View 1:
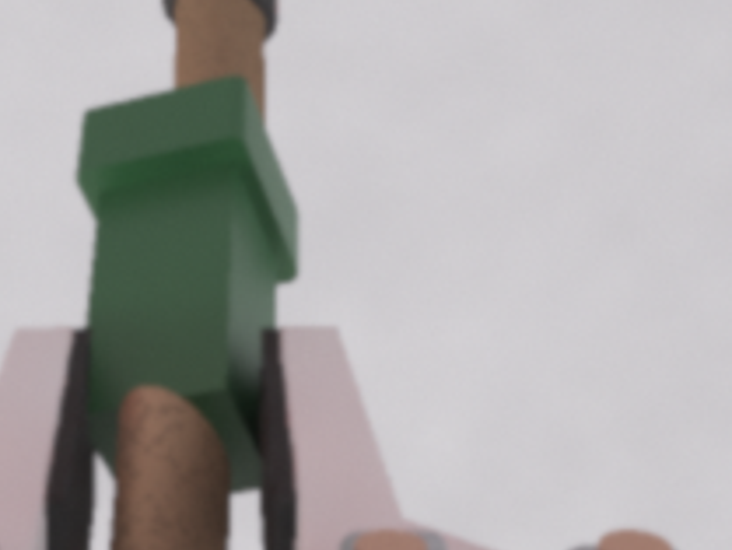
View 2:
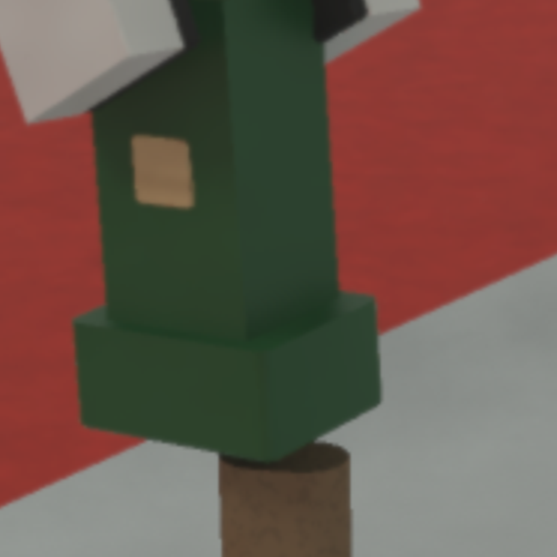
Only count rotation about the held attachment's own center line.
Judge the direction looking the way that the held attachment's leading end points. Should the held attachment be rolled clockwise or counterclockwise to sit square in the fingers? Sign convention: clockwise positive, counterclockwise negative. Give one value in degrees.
18

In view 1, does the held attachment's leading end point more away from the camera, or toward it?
away
